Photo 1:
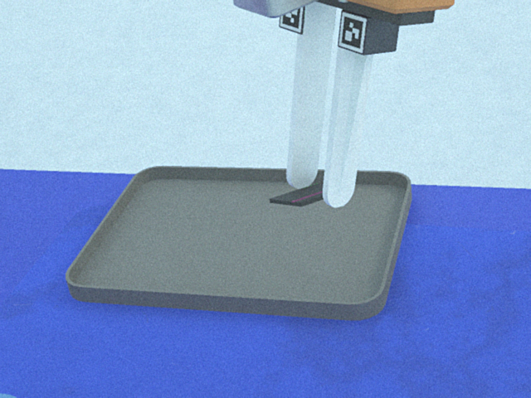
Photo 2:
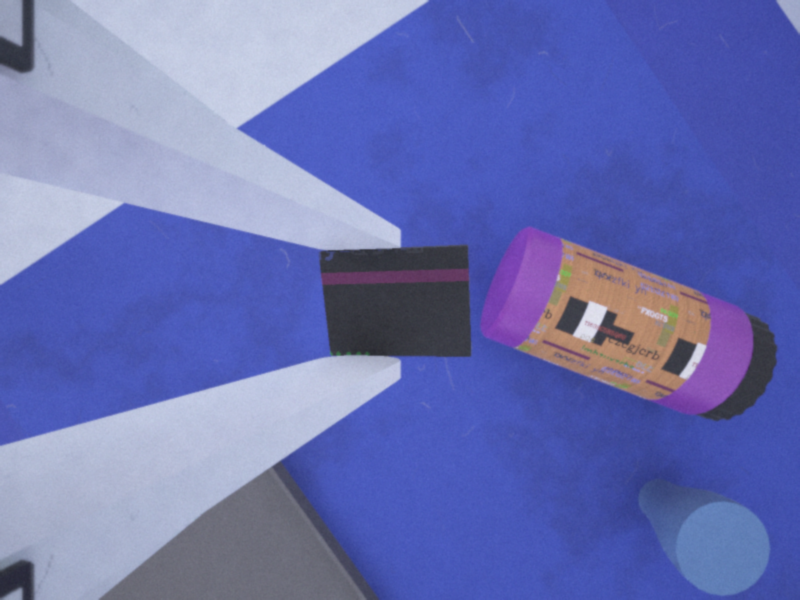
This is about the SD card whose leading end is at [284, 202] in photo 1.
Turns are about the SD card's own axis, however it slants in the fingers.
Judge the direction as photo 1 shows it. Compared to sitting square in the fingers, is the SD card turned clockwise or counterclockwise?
counterclockwise
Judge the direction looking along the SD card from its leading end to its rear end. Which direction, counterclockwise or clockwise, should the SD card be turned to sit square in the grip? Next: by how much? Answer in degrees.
clockwise, 16°
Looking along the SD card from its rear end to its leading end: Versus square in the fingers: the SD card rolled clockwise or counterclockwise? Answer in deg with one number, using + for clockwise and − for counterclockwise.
16
